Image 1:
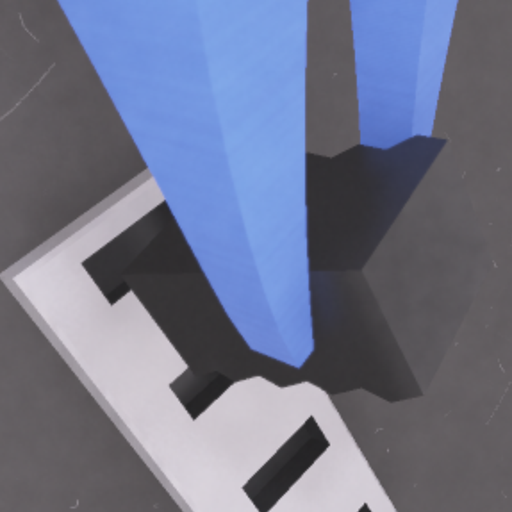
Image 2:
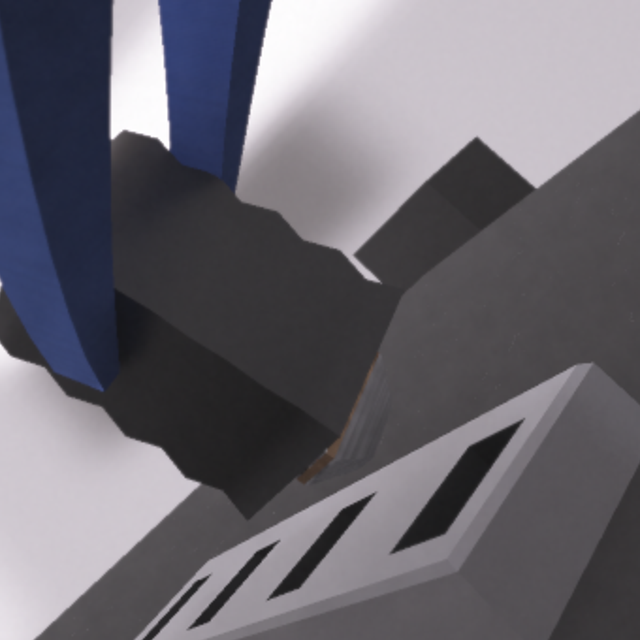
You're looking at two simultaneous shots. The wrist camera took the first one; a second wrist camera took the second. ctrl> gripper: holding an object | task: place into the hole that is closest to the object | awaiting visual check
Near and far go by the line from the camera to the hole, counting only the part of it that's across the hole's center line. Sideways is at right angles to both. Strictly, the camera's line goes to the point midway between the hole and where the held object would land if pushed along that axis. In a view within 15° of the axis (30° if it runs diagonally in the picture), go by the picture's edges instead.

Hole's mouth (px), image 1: (143,248)
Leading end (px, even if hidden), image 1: (180,271)
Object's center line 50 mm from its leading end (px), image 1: (338,267)
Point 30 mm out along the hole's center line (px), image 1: (197,250)
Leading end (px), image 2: (375,437)
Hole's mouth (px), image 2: (458,485)
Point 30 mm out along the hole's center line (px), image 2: (332,358)
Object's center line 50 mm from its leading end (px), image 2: (150,290)
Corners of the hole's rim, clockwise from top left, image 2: (469,445), (525,417), (445,534), (388,555)
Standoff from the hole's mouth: 14 mm
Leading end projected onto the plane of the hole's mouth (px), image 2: (432,496)
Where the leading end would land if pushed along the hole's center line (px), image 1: (156,268)
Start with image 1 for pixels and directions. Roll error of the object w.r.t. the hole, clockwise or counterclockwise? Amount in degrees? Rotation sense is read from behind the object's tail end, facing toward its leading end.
Counterclockwise, 4 degrees
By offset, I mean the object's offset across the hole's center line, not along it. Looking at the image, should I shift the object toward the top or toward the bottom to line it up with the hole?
Shift it toward the top of the image.
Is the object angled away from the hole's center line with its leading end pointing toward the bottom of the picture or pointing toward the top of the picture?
Down
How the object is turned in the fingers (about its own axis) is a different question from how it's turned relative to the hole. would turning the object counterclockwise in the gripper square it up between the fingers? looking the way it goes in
no
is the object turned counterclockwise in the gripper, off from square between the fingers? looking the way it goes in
yes
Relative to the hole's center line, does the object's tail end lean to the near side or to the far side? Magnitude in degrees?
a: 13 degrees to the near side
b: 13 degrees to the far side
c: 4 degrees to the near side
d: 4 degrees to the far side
b
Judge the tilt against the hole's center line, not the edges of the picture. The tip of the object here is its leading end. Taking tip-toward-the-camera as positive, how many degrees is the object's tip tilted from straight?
13 degrees
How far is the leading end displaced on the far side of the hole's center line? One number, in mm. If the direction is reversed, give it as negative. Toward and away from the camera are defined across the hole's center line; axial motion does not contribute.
4
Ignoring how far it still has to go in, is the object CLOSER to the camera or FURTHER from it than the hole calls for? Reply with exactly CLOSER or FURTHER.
FURTHER
